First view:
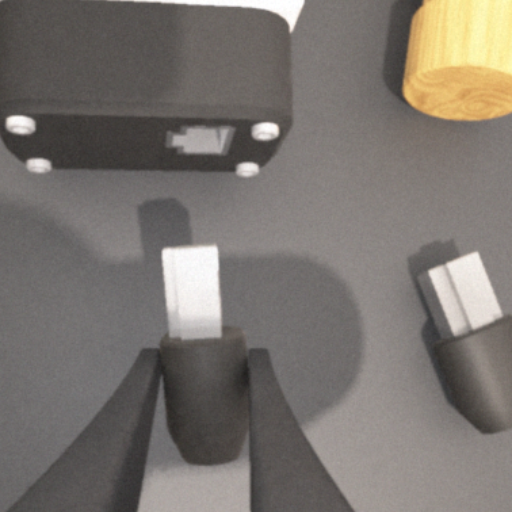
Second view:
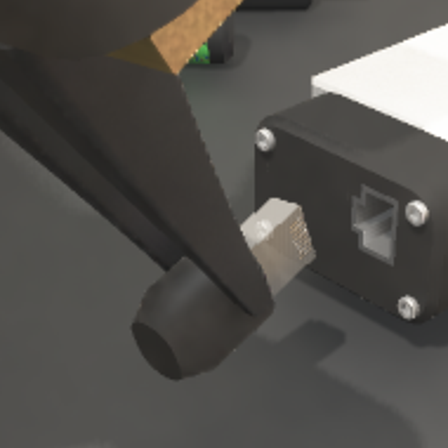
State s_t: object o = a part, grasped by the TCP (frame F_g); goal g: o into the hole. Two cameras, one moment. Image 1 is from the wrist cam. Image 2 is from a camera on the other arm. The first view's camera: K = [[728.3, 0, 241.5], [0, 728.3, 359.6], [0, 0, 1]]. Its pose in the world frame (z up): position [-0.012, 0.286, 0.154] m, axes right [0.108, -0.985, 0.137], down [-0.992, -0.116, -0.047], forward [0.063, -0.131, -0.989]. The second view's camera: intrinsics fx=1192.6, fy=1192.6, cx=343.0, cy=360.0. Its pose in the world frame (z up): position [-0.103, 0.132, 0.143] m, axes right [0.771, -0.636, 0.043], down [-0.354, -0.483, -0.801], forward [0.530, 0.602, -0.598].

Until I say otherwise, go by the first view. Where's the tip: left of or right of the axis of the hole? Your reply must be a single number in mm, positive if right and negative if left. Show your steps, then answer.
Tip at x=196, y=246, hole at x=204, y=141
Gap along the axis ≈ 20.4 mm
Pushed straight in, it lands at x=193, y=126
Its miss has a component of 11.1 px left
Scale that way ≈ 5.76 px/mm
Offset = 11.1 / 5.76 = 1.9 mm
Answer: -1.9

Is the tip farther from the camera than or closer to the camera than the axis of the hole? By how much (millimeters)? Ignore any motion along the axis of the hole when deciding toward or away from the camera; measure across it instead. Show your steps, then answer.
The first view: tip at x=196, y=246, hole at x=204, y=141
The second view: tip at x=295, y=226, hole at x=377, y=225
Let g be the gap along the axis, d the offset away from the first view's camera, and s the offset to the right in the first view
s ≈ -1.9 mm
In the first view it looks 16.9 mm out along the axis: 0.94 g + 0.33 d = 16.9
In the second view it looks -6.8 mm across the axis (down is positive): 0.79 d + 0.61 s = -6.8
Solving: g = 20.5 mm, d = -7.1 mm
Answer: 7.1 mm closer

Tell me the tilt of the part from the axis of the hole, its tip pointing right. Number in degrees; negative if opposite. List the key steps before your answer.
Tip at x=196, y=246
30 mm back along its center line: x=209, y=417
If it were straight, that would be at x=199, y=425
The difference has a component of 9.7 px right
At about 5.85 px/mm, that's 9.7 / 5.85 = 1.7 mm
Its rear end leans asin(1.7 / 30) = 3° that way, so its tip points left
Answer: -3

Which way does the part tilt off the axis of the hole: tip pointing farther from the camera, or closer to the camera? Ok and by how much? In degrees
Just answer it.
14 deg closer

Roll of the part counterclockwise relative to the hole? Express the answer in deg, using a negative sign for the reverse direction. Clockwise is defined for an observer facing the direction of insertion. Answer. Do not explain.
8
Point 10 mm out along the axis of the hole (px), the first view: x=206, y=196
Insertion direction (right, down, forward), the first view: [-0.02, -1.00, 0.04]
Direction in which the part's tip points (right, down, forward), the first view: [-0.07, -0.98, -0.20]
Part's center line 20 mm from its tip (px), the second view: x=222, y=292
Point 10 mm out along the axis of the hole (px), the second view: x=342, y=244
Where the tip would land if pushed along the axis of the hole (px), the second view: x=370, y=189

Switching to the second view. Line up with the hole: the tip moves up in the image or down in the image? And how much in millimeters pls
6.8 mm down

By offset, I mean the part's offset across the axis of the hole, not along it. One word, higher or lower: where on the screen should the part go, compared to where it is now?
lower

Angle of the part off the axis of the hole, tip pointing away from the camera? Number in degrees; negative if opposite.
-6
